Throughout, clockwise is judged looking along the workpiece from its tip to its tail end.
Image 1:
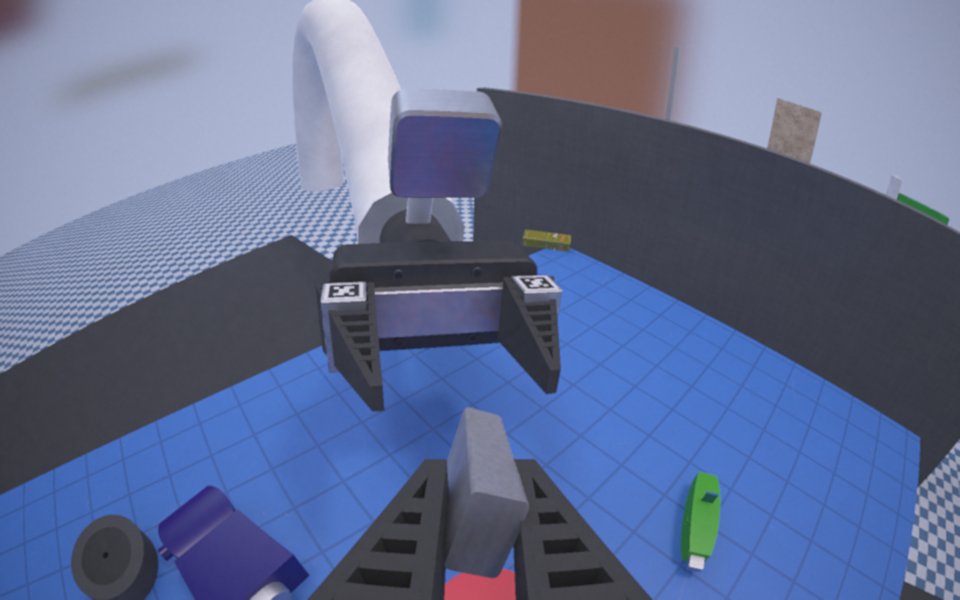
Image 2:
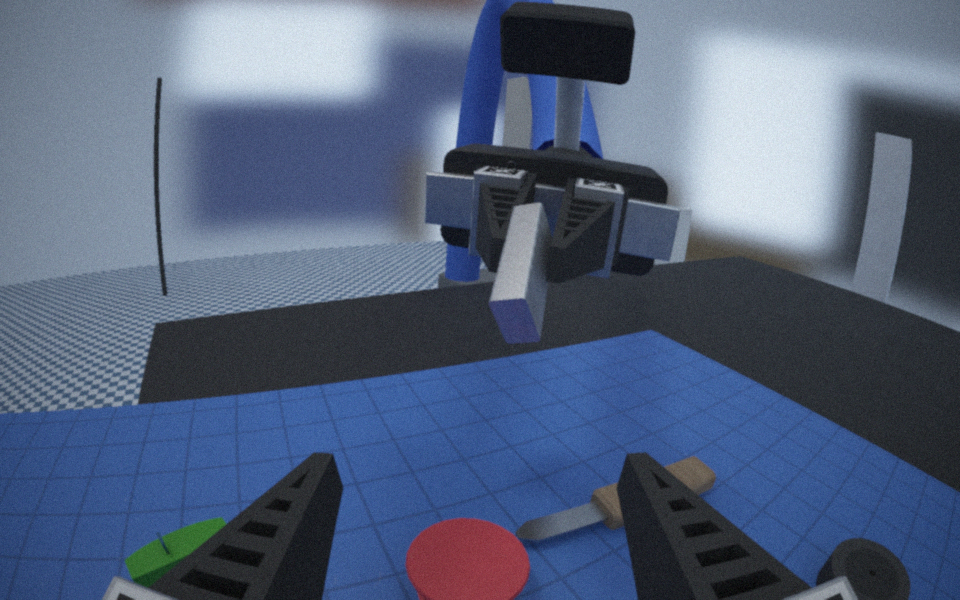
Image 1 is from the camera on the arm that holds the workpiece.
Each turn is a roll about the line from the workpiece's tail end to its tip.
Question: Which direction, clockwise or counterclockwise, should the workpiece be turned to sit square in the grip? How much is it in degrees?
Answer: clockwise, 18°

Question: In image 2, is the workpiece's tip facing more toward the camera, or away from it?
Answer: toward

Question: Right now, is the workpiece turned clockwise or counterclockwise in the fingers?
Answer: counterclockwise
